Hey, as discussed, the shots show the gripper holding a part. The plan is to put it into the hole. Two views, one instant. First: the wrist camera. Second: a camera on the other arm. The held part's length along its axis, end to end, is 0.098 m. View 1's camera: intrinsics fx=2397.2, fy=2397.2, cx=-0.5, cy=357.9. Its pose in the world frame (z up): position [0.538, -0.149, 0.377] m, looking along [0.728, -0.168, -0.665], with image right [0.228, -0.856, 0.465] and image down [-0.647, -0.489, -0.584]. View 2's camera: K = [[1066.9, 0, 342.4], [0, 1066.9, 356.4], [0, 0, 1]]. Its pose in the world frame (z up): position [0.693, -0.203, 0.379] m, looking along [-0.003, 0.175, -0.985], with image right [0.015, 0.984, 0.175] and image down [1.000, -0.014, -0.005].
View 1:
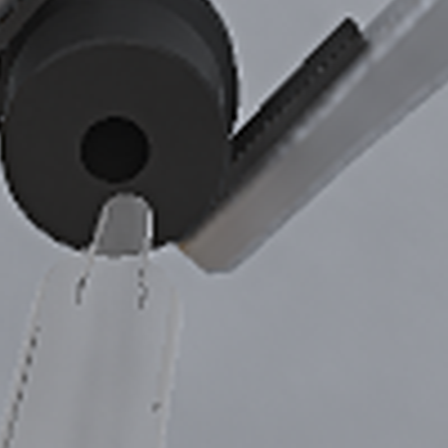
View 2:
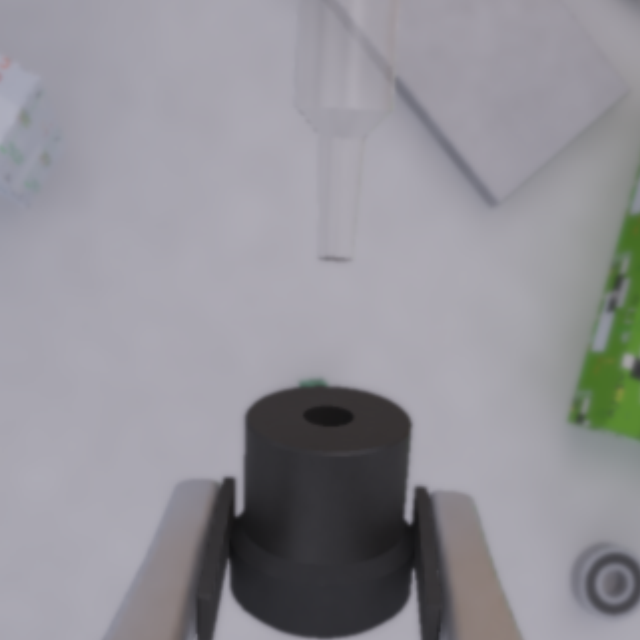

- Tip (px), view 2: (335, 259)
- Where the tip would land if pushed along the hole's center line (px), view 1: (126, 140)
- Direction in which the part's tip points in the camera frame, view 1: [0.13, -0.48, 0.87]
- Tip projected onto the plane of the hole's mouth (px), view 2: (327, 420)
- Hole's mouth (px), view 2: (328, 416)
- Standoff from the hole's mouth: 19.2 mm
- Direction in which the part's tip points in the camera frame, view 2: [-0.05, 0.97, 0.23]
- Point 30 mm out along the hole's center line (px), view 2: (341, 157)
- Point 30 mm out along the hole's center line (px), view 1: (115, 278)
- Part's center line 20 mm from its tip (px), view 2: (345, 68)
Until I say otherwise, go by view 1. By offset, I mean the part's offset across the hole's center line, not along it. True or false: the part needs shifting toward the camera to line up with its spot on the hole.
False
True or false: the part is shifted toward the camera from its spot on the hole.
True
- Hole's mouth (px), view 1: (115, 150)
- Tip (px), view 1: (127, 217)
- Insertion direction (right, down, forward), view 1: [0.04, -0.39, 0.92]
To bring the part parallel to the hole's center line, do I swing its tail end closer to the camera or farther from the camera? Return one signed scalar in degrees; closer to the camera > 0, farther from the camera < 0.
5.6
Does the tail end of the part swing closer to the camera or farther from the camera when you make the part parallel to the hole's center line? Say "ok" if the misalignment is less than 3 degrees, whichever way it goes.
Closer
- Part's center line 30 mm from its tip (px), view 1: (87, 410)
